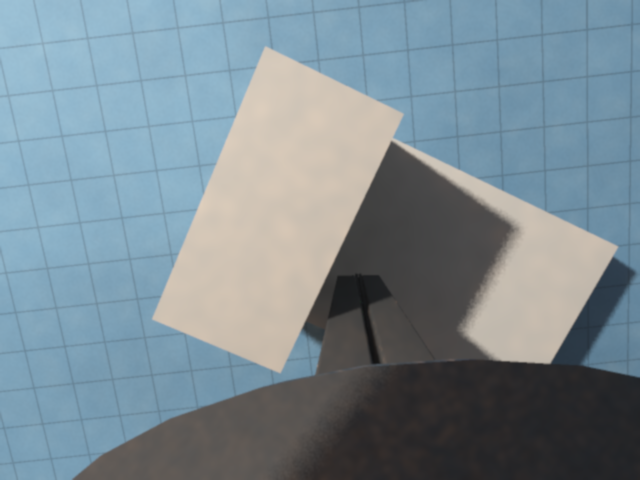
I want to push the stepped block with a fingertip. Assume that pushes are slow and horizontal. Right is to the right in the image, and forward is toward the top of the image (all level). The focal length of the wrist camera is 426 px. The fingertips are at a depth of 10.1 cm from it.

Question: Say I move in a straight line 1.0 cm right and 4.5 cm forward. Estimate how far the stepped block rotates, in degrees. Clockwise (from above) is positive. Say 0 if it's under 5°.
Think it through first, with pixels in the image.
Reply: The push goes from (357, 286) to (408, 86).
In the image, it goes mostly up.
The center of mass is at (362, 240). Projected to the push's height, it's at (365, 244).
The push's line passes through the center of mass.
Pushing up, through the center of mass, slides it with almost no turn.
Answer: 0
